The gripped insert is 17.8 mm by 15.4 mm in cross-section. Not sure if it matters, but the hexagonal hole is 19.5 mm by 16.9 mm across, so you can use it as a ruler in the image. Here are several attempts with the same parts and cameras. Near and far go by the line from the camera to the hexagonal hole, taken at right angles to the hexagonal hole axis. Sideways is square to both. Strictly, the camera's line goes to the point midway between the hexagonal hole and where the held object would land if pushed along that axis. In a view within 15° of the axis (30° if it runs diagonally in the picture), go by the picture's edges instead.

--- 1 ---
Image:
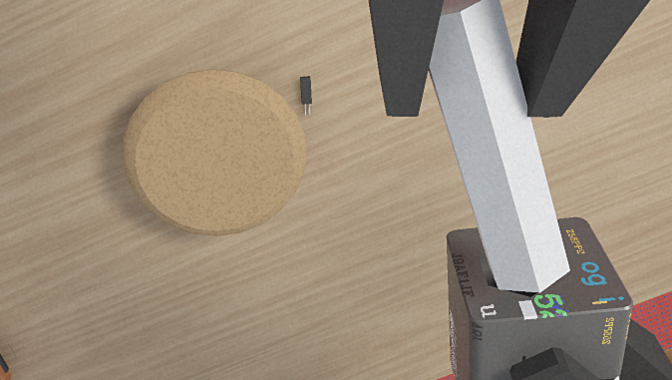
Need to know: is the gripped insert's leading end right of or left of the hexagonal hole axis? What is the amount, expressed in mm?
right, 2.1 mm
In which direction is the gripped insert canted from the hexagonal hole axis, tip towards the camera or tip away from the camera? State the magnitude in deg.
towards, 6 deg
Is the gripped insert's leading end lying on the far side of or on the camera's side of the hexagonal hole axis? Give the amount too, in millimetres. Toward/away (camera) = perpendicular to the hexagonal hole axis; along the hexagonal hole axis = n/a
camera's side, 8.4 mm
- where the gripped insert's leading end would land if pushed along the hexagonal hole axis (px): [526, 294]

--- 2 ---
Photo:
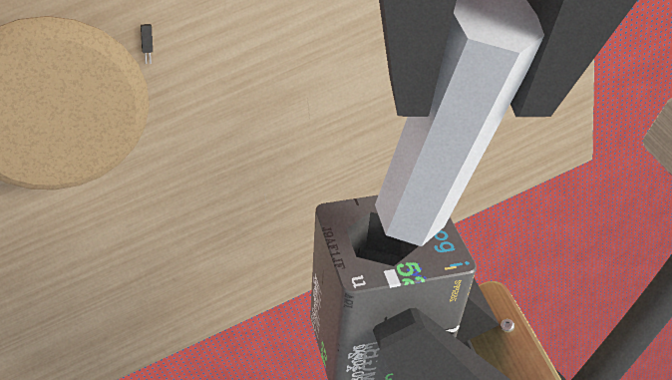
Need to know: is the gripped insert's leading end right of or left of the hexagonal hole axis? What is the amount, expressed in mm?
right, 6.0 mm
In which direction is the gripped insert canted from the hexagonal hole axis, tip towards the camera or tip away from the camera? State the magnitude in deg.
away, 8 deg
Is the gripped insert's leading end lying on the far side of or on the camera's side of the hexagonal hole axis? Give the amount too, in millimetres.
camera's side, 2.1 mm
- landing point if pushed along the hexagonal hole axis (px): [403, 248]

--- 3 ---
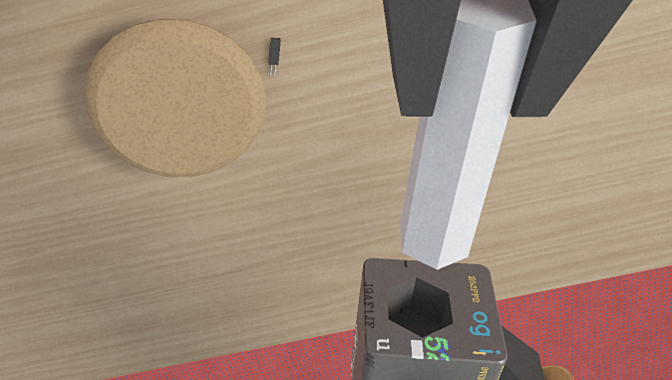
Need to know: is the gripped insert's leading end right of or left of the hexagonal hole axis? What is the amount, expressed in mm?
left, 0.2 mm
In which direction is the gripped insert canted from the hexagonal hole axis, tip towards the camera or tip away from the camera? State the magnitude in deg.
0 deg
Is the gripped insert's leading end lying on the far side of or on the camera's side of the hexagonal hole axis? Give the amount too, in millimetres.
camera's side, 0.5 mm
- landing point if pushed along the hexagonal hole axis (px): [418, 307]

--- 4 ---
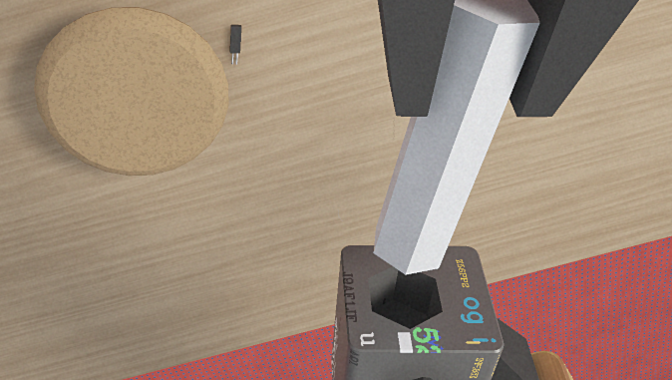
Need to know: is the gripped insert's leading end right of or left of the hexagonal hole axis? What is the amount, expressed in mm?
left, 1.7 mm
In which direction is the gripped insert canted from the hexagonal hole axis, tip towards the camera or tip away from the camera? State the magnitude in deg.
towards, 6 deg
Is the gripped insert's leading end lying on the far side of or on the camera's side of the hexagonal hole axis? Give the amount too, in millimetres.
far side, 4.8 mm
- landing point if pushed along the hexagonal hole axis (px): [400, 278]

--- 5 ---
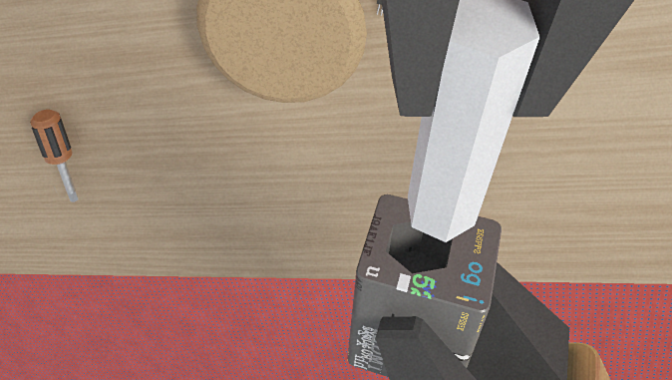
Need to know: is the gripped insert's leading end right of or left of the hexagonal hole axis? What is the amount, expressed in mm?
right, 3.4 mm
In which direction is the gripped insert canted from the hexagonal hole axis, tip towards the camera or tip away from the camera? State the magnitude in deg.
away, 8 deg
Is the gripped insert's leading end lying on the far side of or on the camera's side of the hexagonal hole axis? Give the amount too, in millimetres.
camera's side, 4.0 mm
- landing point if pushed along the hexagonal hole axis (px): [428, 260]

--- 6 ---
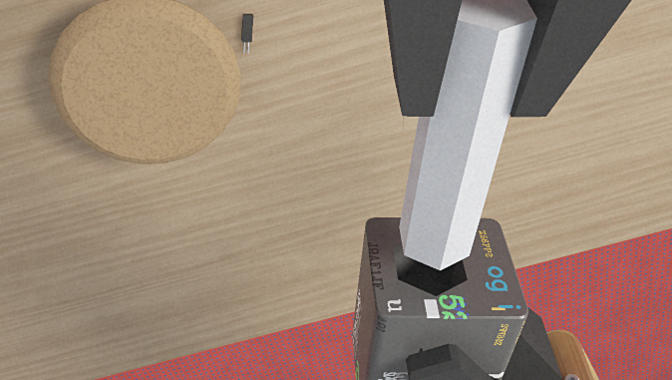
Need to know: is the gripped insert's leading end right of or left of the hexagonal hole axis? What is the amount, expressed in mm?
left, 0.3 mm
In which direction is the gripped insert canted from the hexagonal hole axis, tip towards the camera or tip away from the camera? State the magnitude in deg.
0 deg
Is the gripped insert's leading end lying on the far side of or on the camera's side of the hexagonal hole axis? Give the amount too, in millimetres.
far side, 0.7 mm
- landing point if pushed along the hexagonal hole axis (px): [428, 261]

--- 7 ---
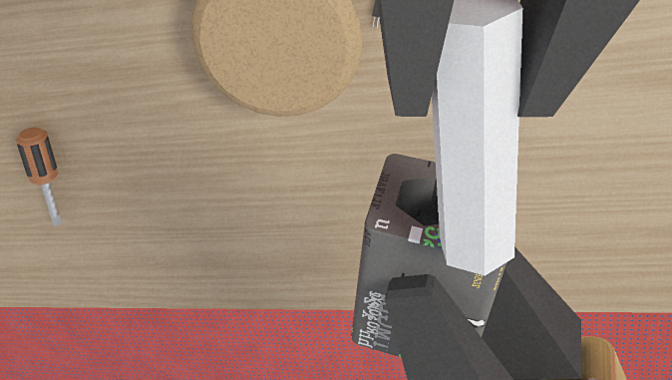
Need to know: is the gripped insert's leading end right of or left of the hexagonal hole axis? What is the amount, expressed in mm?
right, 13.4 mm
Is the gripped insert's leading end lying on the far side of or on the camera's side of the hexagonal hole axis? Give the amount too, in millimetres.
camera's side, 15.9 mm
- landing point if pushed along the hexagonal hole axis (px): [472, 258]

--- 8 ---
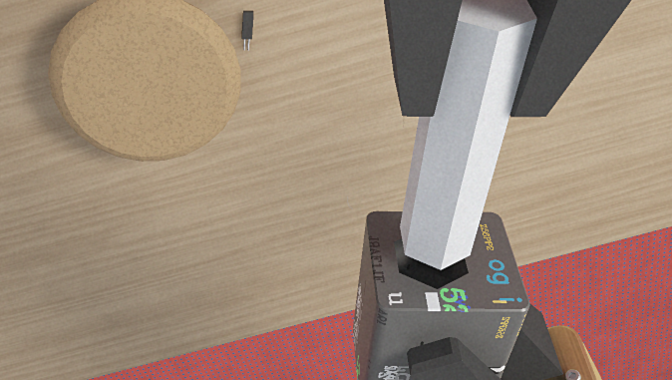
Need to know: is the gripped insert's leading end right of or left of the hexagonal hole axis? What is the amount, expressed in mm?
0.0 mm
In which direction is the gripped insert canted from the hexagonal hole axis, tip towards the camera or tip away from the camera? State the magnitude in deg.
0 deg
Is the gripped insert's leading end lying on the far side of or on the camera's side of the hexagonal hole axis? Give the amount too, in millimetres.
0.0 mm
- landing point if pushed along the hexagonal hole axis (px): [430, 257]
